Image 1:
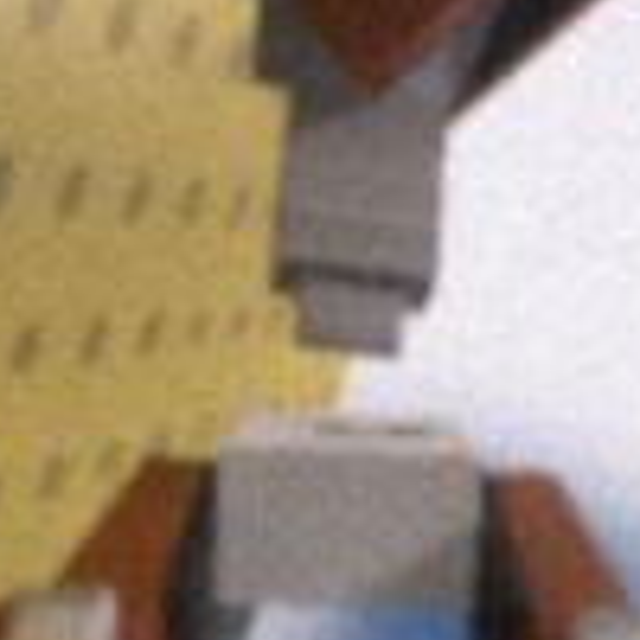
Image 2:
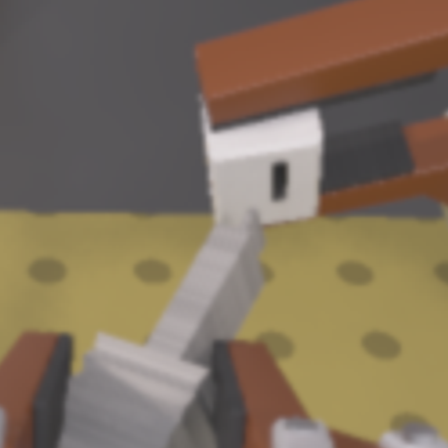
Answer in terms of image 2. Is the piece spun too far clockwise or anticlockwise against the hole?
anticlockwise

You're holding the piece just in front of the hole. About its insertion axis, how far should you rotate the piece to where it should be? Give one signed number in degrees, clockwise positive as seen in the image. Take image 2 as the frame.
+9°

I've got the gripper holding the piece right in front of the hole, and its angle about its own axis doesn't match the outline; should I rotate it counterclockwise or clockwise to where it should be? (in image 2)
Rotate it 9° clockwise.

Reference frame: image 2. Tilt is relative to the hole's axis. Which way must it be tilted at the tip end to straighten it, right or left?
left

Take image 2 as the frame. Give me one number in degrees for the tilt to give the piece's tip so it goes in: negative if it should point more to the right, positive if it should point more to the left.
+33°

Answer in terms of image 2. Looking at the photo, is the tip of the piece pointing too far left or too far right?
It's pointing too far right.

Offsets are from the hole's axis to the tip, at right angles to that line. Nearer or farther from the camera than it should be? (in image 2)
farther

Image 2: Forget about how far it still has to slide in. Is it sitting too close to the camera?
No

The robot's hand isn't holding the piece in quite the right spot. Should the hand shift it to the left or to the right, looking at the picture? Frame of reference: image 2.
It should shift it to the right.

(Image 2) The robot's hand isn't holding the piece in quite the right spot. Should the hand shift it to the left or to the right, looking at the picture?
It should shift it to the right.

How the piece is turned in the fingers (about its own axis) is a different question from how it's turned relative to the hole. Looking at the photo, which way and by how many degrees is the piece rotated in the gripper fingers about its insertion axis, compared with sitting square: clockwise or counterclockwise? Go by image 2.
counterclockwise, 19°

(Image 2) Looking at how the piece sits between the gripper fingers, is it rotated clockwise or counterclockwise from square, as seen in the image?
Counterclockwise

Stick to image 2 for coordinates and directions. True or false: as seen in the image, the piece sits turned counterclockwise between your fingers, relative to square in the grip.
True
